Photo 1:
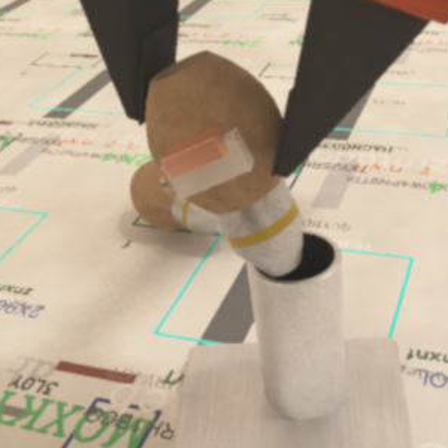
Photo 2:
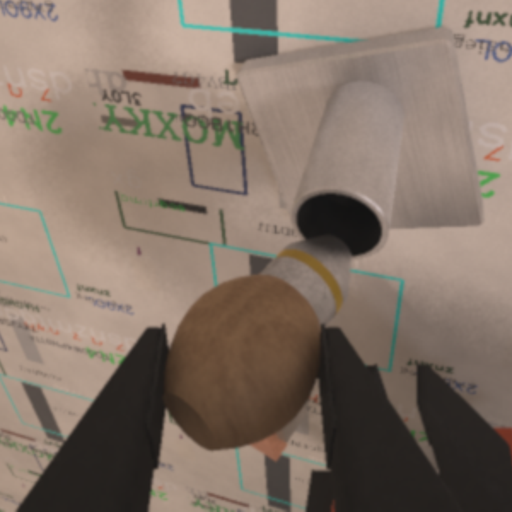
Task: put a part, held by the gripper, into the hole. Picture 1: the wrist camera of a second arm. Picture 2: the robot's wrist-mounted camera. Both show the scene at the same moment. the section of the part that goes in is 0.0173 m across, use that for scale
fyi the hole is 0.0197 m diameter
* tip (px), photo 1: (284, 264)
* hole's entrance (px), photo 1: (293, 255)
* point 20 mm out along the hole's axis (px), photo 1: (287, 181)
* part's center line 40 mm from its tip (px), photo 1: (201, 106)
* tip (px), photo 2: (335, 249)
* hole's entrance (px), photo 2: (338, 226)
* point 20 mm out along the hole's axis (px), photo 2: (321, 297)
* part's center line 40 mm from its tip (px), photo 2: (221, 383)
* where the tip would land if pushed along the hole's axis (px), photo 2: (336, 244)
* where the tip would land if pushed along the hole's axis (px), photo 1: (285, 270)
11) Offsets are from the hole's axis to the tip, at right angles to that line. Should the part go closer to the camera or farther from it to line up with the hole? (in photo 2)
Closer
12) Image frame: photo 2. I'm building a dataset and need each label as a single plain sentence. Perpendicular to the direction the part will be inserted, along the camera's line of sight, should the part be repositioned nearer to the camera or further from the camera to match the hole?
It should be repositioned nearer to the camera.
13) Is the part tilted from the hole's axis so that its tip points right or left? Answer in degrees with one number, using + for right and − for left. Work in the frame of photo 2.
22
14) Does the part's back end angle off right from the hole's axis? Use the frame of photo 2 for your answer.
no
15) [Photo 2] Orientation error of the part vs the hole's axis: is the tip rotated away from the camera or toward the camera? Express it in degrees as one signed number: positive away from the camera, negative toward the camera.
-2
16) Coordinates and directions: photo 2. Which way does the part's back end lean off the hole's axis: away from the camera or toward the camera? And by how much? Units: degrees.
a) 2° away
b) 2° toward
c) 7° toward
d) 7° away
a
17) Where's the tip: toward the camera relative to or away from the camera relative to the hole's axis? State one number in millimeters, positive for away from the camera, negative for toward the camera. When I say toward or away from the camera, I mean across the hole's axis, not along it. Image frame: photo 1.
-5.5
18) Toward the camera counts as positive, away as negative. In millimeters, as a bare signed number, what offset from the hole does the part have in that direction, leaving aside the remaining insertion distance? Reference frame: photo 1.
5.5
